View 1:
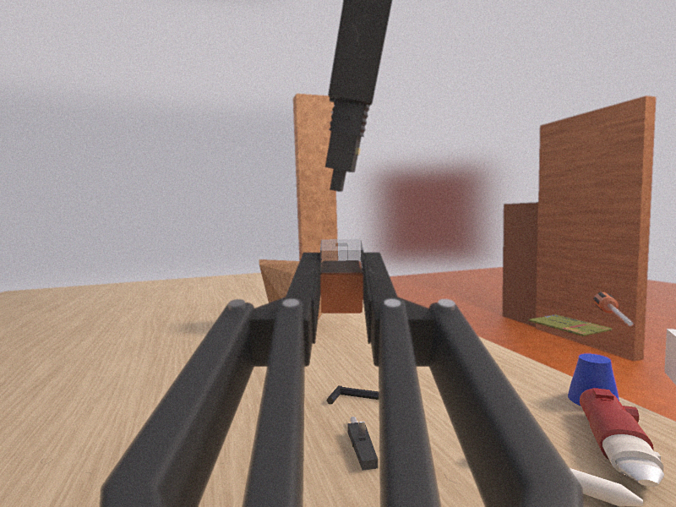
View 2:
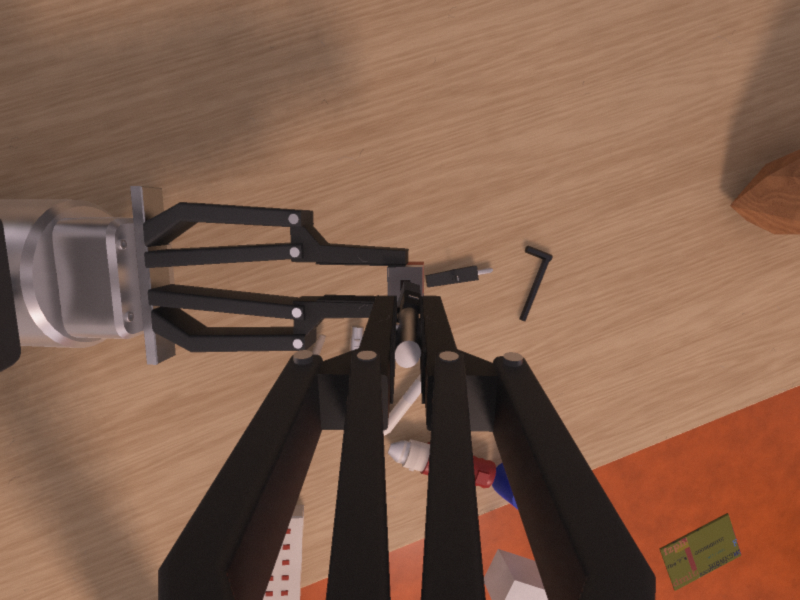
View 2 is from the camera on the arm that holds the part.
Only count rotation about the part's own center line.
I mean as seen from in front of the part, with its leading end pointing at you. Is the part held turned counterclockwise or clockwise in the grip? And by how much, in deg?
Counterclockwise, 16°
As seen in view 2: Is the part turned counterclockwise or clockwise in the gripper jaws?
Clockwise
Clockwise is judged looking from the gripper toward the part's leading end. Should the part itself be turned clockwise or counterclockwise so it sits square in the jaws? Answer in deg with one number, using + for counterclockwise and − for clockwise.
16
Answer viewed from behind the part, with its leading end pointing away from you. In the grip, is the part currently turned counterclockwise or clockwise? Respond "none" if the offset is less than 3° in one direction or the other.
Clockwise
